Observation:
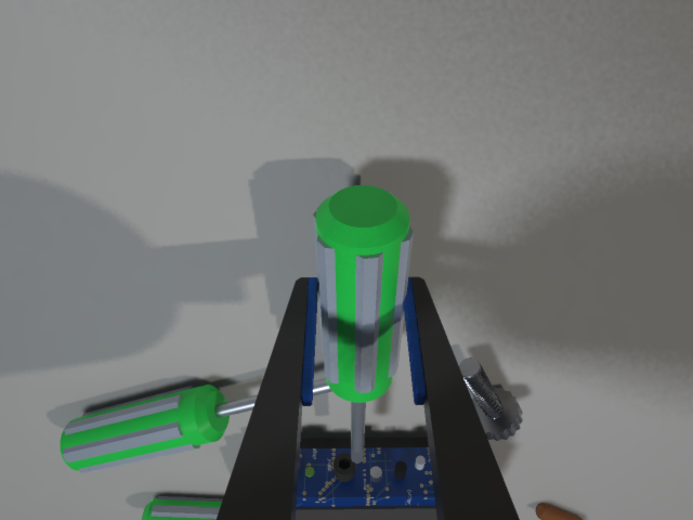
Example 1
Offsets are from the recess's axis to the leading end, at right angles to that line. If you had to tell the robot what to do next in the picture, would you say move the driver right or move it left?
I'd say move it left.
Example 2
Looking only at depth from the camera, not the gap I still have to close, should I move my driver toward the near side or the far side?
Toward the far side.
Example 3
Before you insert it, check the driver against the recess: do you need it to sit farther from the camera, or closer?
Farther
